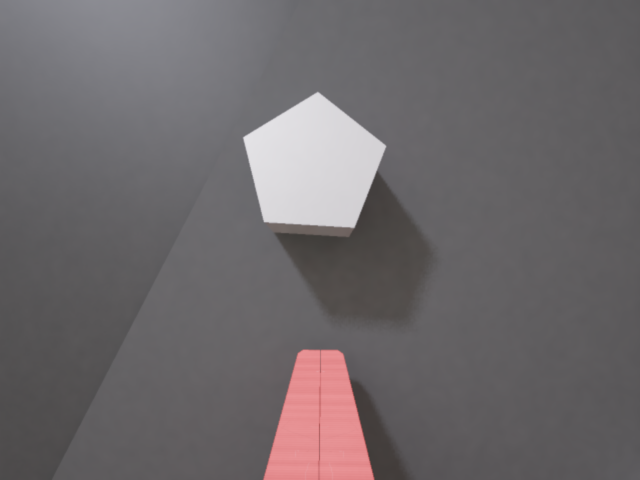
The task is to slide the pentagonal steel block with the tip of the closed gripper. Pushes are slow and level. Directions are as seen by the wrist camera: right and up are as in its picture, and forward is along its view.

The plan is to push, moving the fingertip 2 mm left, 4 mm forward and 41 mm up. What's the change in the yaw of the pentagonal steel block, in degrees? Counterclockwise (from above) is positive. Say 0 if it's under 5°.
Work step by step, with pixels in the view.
The push goes from [320, 359] to [313, 206].
In the view, it goes mostly up.
The center of mass is at [313, 174]. Projected to the push's height, it's at [314, 179].
The push's line passes through the center of mass.
Pushing up, through the center of mass, slides it with almost no turn.
Answer: 0
